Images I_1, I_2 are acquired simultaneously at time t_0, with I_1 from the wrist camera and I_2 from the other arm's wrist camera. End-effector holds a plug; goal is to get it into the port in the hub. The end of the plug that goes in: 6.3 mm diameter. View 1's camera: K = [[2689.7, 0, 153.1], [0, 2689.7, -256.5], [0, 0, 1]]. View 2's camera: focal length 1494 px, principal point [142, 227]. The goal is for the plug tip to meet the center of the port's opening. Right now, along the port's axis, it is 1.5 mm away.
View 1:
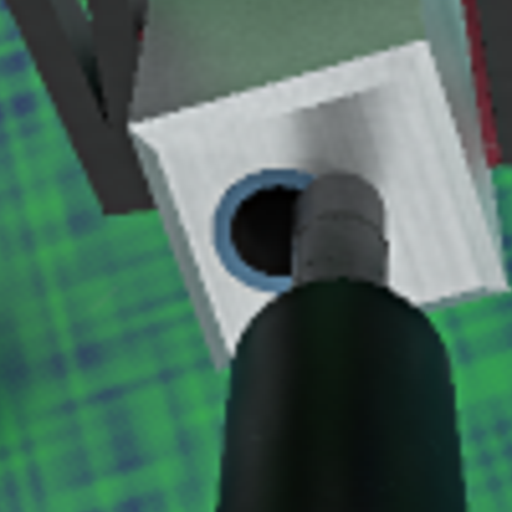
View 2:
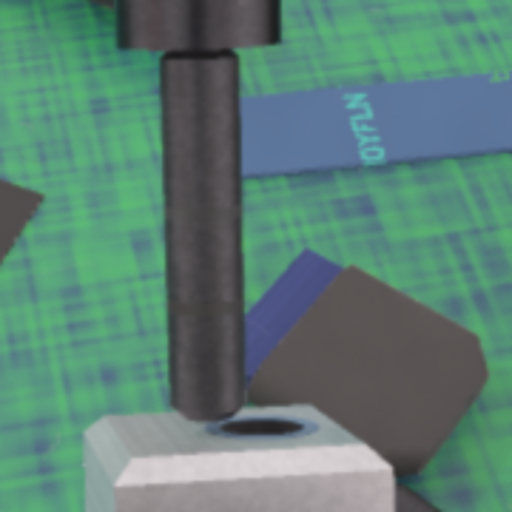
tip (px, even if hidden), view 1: [340, 211]
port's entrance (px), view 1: [279, 231]
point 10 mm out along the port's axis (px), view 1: [277, 297]
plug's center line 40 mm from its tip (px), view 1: [341, 457]
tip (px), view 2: [208, 414]
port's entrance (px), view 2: [261, 427]
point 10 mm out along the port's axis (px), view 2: [259, 307]
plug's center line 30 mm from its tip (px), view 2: [198, 45]
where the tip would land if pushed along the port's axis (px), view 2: [208, 432]
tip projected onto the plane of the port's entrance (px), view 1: [339, 202]
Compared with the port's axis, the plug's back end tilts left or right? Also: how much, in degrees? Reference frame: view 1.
0°
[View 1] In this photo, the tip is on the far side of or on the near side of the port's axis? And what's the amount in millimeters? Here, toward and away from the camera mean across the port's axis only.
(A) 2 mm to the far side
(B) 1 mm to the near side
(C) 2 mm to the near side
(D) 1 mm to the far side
C
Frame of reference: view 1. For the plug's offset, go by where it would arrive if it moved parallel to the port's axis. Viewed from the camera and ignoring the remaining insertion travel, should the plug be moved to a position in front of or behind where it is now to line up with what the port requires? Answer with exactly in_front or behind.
behind
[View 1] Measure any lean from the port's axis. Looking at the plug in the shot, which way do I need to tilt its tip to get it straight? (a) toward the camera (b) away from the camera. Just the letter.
a
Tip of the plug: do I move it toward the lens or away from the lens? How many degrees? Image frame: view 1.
Toward the lens, 6°
